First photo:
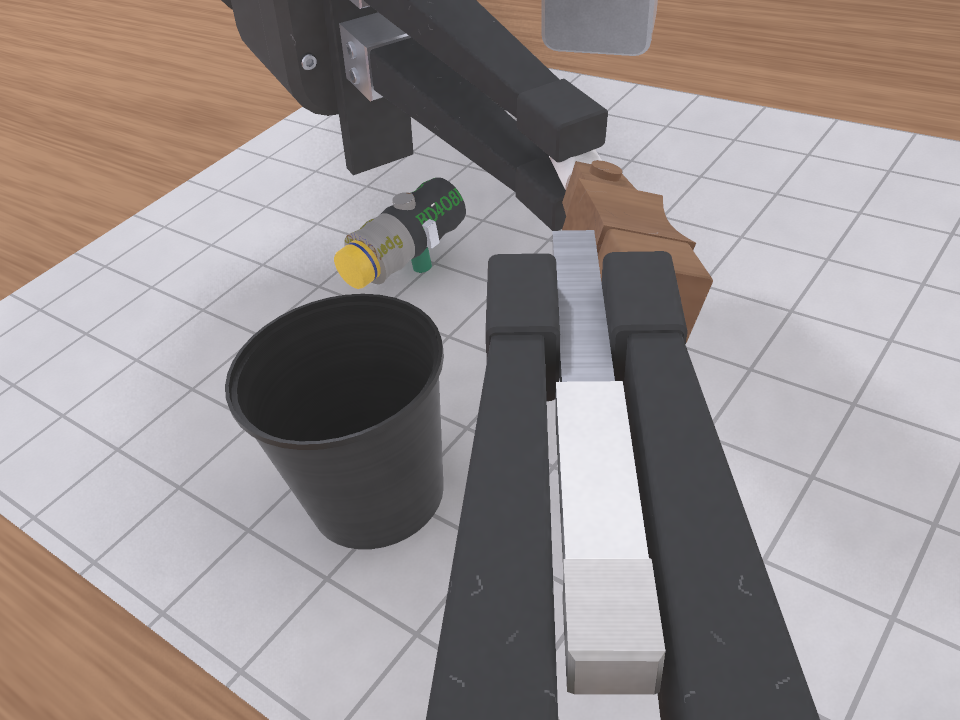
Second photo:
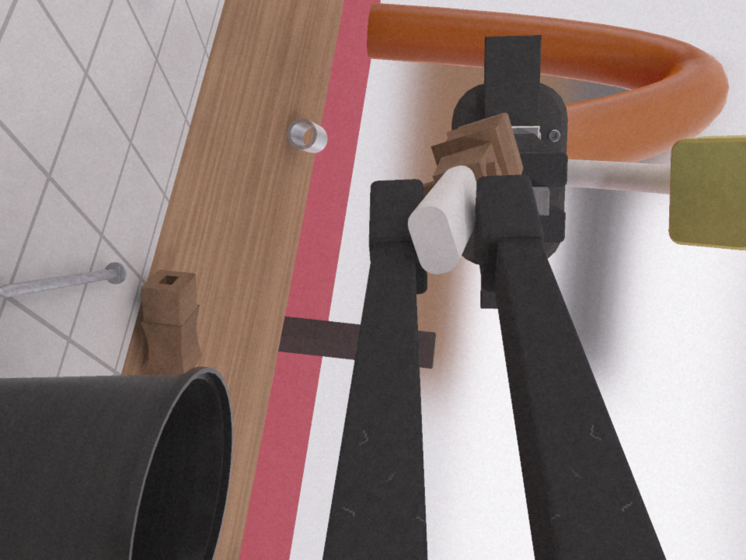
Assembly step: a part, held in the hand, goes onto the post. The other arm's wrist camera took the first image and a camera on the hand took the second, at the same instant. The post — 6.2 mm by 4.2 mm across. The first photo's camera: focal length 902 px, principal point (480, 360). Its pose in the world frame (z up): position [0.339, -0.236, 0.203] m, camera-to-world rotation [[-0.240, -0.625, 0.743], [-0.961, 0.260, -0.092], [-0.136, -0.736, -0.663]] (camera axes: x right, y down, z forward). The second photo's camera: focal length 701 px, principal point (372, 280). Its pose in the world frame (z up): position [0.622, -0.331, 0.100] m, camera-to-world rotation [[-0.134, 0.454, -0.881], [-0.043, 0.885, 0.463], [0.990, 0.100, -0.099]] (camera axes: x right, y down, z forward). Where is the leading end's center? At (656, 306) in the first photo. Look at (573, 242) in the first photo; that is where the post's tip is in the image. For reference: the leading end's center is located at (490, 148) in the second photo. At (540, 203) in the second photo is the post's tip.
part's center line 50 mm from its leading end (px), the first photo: (590, 186)
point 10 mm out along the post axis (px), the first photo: (569, 211)
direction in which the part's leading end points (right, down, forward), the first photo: [0.11, 0.55, -0.83]
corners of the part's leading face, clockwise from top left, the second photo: (456, 127), (507, 111), (524, 170), (473, 184)
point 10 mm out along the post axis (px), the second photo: (542, 206)
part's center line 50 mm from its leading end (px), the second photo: (462, 193)
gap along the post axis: 2 mm
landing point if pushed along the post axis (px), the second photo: (490, 148)
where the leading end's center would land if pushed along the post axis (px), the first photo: (658, 312)
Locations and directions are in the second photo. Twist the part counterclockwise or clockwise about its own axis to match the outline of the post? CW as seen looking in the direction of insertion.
clockwise
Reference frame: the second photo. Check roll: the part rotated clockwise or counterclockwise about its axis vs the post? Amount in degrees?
counterclockwise, 17°
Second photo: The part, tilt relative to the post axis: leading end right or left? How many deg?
right, 3°
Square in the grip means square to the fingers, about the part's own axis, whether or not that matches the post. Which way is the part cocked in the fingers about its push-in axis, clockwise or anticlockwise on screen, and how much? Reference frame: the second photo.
anticlockwise, 17°
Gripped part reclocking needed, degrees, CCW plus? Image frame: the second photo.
-17°
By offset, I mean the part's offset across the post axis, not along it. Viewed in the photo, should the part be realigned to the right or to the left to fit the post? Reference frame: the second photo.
Right
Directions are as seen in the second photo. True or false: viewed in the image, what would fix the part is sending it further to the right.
True
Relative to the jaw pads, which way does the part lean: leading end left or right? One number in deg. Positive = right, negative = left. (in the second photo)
13
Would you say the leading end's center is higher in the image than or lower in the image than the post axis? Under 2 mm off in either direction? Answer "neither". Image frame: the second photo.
higher
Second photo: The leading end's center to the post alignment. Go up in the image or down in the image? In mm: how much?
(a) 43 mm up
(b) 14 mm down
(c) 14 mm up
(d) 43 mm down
b
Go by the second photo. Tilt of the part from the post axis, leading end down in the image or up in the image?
up
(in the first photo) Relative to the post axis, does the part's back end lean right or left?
left
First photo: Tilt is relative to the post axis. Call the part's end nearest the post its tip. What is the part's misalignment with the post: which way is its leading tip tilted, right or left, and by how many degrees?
Right, 9 degrees
